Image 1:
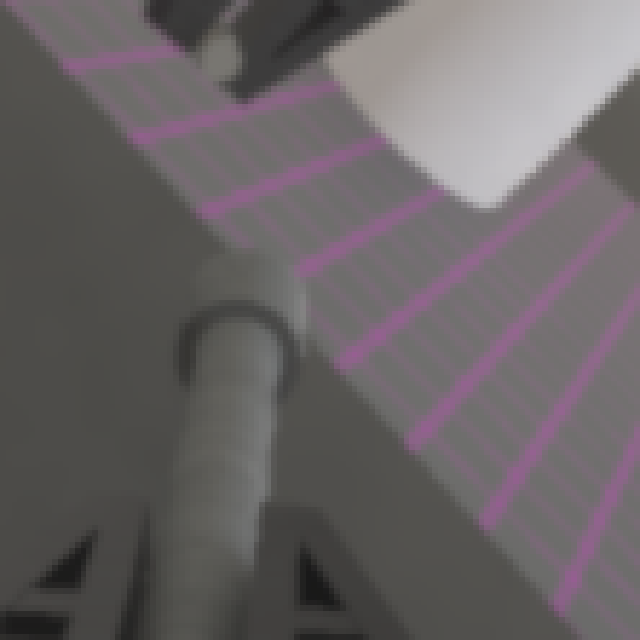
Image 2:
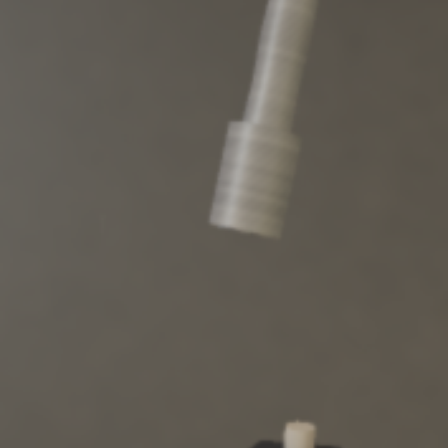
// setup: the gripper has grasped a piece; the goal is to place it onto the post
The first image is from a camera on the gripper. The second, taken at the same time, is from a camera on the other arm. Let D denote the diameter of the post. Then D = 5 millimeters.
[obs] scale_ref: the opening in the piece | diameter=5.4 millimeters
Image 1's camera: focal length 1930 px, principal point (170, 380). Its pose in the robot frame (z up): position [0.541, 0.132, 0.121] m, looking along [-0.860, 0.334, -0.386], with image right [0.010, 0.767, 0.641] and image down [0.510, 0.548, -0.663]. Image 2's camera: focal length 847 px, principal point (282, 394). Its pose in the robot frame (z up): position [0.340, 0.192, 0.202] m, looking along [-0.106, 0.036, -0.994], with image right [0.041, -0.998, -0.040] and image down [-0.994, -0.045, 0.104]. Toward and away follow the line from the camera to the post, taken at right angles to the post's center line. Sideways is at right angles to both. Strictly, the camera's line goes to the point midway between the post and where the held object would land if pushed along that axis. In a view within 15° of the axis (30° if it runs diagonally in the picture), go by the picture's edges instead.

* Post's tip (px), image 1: (220, 60)
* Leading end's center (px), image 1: (247, 302)
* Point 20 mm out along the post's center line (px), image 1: (242, 101)
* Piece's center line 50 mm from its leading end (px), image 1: (217, 487)
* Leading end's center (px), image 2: (244, 231)
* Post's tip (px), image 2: (300, 426)
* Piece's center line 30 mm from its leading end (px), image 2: (281, 59)
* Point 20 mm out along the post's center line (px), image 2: (308, 310)
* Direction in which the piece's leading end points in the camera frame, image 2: [-0.22, 0.96, 0.17]
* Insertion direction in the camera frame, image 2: [-0.06, 0.96, 0.27]
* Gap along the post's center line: 31 mm
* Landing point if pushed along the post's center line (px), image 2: (237, 396)
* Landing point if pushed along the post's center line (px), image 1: (214, 219)
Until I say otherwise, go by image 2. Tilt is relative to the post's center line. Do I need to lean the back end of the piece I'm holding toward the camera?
Yes.
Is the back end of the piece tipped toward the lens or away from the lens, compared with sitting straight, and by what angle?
Away from the lens, 5°
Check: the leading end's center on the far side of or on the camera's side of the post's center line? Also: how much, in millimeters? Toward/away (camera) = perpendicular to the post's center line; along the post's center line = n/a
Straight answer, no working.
Far side, 17 mm
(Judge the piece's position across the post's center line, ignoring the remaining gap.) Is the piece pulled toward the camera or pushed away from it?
pushed
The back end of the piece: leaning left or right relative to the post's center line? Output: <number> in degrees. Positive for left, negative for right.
-9
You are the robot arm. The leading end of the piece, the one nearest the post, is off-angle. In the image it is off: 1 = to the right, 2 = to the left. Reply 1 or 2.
2
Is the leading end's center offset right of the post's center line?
No
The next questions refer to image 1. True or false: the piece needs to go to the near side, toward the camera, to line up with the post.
True
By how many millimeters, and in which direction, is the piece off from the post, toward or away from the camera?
18 mm away from the camera
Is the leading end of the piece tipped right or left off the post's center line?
Right
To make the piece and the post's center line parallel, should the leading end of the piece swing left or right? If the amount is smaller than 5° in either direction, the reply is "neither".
Left
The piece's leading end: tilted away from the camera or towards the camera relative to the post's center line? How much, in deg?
Away, 6°
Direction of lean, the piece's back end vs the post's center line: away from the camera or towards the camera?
Towards
